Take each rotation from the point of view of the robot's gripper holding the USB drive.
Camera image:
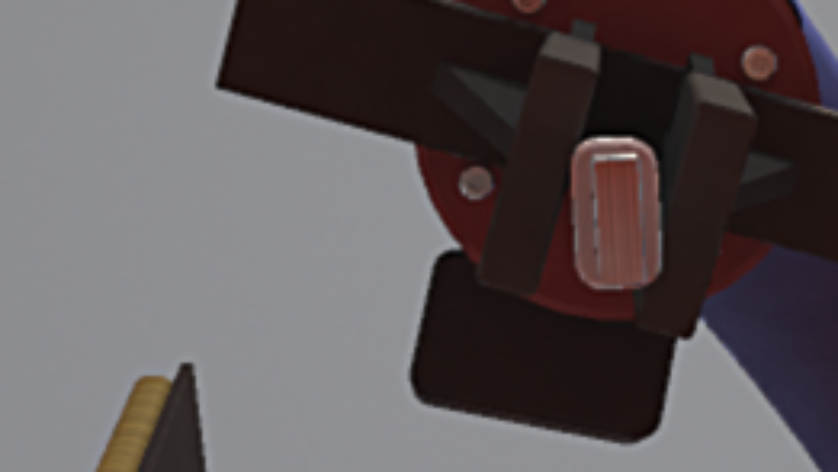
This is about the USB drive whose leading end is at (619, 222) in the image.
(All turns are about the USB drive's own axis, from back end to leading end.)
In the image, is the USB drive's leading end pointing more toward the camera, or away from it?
Toward

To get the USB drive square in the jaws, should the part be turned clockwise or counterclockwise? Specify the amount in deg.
Counterclockwise, 19°

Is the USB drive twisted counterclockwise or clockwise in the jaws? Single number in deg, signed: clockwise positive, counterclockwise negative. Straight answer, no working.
19
